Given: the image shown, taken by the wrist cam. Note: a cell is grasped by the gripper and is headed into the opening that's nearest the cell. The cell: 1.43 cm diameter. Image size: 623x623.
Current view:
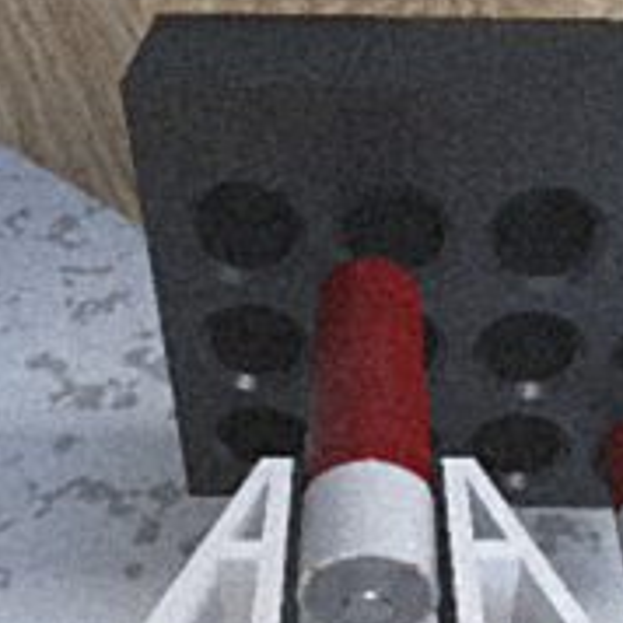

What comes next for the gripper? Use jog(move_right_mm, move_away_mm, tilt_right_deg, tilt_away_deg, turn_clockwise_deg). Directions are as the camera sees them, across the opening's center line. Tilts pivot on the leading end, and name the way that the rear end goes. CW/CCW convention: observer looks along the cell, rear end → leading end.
jog(3.2, -0.6, -2, 1, 0)
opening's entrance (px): (393, 238)
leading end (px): (367, 297)
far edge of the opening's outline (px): (390, 279)
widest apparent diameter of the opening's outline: 103 px
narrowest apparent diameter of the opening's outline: 85 px
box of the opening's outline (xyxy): [342, 194, 444, 279]
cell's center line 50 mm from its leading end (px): (367, 600)
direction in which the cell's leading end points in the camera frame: [0.00, -0.61, 0.79]
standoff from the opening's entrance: 14.0 mm
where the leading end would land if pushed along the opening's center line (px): (371, 240)
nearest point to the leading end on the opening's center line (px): (390, 295)
